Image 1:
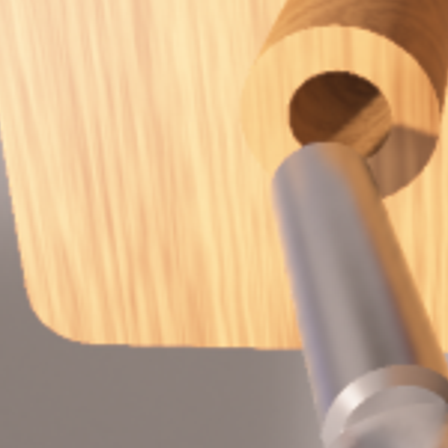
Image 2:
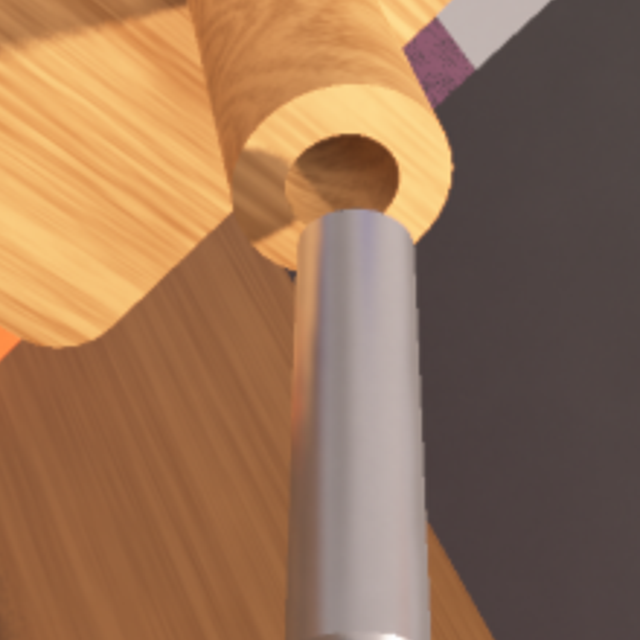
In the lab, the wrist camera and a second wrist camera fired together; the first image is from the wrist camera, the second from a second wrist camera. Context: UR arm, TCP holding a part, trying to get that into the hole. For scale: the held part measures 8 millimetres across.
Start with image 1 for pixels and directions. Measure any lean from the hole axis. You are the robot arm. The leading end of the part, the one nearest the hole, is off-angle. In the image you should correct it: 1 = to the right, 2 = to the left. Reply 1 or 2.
1
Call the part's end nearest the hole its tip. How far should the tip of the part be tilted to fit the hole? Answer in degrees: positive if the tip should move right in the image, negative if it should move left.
+15°
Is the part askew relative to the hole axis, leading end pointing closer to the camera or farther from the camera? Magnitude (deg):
farther, 8°
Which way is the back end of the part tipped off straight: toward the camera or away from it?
The back end is tipped toward the camera.
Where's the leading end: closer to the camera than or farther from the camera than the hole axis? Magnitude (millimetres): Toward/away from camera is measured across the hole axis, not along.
farther, 1.4 mm
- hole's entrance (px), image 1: (339, 118)
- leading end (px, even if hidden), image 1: (320, 184)
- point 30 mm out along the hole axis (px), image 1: (266, 339)
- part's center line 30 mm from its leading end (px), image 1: (394, 425)
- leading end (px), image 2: (355, 239)
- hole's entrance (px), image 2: (342, 184)
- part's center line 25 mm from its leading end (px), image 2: (357, 574)
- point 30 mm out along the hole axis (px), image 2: (443, 471)
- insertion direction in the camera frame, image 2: [-0.16, -0.62, 0.77]
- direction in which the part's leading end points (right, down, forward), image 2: [0.03, -0.80, 0.61]
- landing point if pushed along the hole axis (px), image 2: (332, 172)
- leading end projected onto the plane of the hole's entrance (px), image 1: (338, 132)
